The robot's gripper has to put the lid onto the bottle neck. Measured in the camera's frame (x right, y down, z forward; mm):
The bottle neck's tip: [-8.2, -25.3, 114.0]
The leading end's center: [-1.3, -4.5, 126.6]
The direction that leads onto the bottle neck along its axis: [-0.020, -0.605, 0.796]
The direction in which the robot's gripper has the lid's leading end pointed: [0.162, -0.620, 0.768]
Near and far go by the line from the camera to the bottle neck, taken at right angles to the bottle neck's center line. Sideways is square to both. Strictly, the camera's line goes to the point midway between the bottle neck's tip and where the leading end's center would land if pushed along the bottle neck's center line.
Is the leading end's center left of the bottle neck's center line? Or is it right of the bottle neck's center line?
right
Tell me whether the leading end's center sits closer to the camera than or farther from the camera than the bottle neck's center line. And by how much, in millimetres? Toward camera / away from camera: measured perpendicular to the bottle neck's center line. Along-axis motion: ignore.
23.8 mm farther
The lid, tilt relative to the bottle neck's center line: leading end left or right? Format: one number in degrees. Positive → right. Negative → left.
+10
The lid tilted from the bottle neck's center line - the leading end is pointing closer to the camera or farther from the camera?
closer
